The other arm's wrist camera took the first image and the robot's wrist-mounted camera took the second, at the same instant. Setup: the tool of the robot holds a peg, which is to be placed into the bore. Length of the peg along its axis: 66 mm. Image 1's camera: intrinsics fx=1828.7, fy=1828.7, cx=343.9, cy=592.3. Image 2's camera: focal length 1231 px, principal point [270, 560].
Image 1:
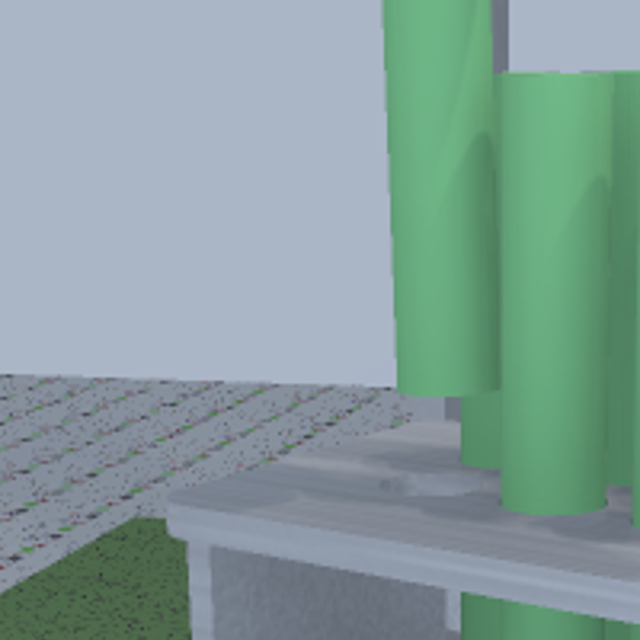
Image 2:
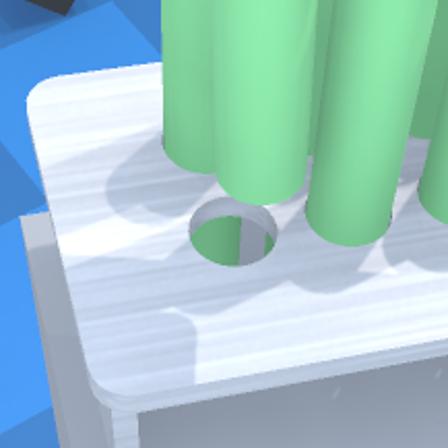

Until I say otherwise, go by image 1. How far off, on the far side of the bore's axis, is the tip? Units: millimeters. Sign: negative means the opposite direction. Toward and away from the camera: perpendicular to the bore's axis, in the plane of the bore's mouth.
-2.0
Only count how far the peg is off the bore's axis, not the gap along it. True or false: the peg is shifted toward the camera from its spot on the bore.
True
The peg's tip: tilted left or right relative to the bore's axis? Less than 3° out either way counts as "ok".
ok
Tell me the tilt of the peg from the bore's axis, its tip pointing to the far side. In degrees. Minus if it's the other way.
-2
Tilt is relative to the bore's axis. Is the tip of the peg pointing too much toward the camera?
Yes
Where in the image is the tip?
[448, 389]
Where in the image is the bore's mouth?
[430, 484]
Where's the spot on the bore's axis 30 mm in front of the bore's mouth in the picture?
[427, 177]
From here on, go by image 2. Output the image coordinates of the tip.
[260, 170]
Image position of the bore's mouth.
[233, 230]
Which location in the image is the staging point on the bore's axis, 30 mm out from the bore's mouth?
[244, 18]
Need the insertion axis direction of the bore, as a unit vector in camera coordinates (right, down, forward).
[-0.06, 0.43, 0.90]
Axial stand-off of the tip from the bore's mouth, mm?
10.0 mm
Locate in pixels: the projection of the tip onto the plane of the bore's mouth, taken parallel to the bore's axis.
[256, 231]
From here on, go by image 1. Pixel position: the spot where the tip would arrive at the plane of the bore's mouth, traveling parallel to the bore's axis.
[449, 488]
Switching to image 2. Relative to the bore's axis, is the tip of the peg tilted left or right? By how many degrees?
right, 2°
